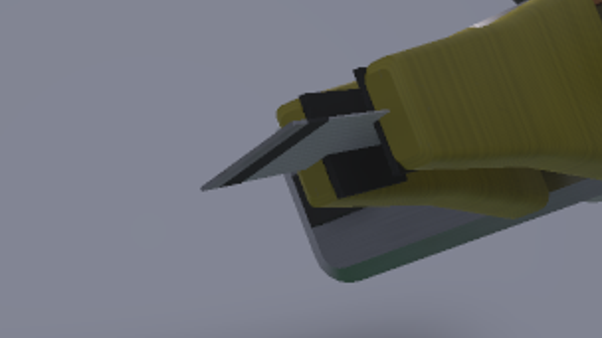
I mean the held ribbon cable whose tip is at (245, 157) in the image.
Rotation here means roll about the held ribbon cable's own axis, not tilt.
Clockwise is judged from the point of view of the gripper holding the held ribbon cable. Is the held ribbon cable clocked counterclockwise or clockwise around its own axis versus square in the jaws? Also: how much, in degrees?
Clockwise, 10.4 deg
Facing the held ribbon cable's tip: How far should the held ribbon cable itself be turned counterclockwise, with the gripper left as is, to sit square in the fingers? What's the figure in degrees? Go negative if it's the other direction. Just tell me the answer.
-10.4
